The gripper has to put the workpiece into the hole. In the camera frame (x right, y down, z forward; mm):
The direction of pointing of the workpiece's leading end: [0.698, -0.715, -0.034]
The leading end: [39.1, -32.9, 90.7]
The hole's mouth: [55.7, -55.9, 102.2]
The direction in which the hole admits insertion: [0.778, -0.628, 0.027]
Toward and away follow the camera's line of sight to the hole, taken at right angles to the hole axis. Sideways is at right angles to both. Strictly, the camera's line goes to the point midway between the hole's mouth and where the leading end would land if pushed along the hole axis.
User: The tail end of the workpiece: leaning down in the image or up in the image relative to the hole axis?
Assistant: Down

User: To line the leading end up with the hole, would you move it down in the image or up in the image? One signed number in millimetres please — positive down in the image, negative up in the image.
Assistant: -7.0

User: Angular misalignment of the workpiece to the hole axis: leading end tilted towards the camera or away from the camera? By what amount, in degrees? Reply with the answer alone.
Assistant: Towards, 3°

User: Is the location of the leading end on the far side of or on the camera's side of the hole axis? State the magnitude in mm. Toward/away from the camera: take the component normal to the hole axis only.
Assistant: Camera's side, 11.1 mm
